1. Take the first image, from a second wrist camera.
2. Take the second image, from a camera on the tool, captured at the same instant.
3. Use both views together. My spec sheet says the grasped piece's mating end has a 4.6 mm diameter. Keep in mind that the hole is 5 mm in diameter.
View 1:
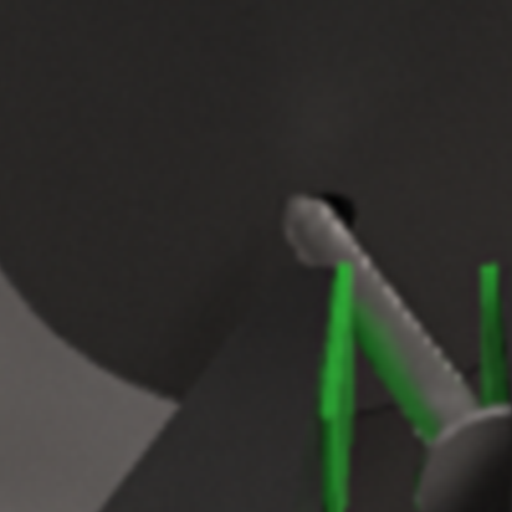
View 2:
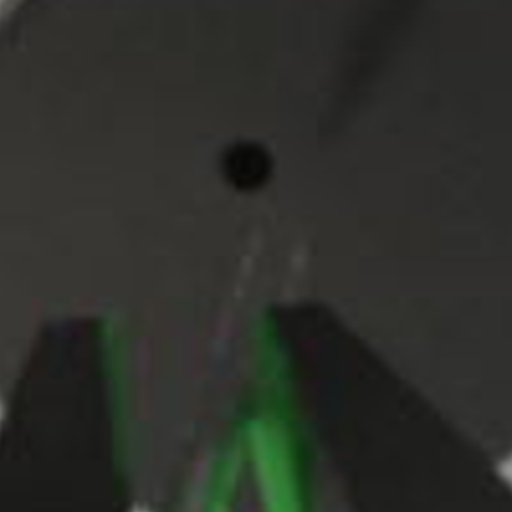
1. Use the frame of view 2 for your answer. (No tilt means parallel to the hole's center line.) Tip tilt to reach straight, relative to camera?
5° away from the camera.
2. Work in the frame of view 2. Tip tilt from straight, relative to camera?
5° toward the camera.
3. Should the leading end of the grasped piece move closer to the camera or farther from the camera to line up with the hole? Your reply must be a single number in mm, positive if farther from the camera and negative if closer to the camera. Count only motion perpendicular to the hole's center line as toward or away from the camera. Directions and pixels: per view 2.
-3.5
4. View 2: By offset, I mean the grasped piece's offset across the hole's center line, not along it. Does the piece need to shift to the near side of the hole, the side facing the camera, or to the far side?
near
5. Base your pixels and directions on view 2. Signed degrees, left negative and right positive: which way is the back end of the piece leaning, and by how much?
-11°
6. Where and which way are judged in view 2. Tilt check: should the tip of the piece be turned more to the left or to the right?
left
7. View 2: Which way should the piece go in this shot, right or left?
It should go left.
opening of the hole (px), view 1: [330, 217]
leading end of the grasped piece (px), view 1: [291, 199]
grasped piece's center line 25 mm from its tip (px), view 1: [357, 292]
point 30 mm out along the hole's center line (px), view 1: [347, 371]
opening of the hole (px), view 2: [248, 166]
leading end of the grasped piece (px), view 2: [291, 210]
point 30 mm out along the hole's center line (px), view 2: [254, 308]
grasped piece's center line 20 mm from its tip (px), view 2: [253, 327]
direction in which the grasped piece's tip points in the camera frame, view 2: [0.29, -0.41, 0.87]
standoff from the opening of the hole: 2.7 mm
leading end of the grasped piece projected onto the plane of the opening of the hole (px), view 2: [290, 199]
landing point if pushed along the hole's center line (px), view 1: [291, 188]
